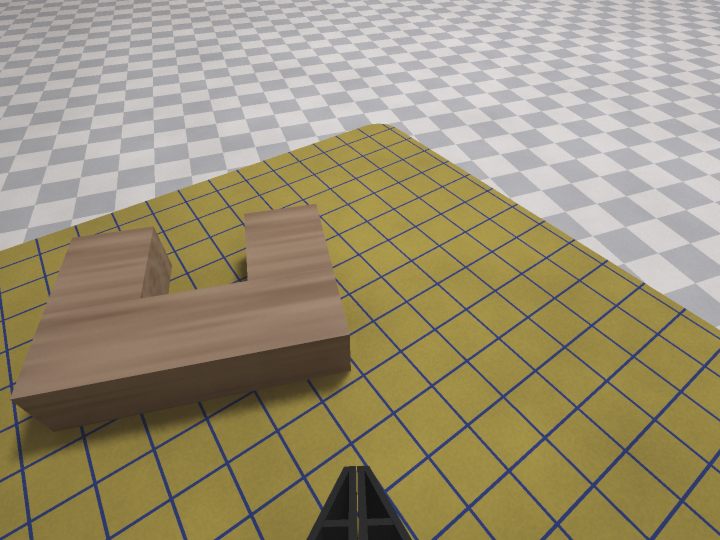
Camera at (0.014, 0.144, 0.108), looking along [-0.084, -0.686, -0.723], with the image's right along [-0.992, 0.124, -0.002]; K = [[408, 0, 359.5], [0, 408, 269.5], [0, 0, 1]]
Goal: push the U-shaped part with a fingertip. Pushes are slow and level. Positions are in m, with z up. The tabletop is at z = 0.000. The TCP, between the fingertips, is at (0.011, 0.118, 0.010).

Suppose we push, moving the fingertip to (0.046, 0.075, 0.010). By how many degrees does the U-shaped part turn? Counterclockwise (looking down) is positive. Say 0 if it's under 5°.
0
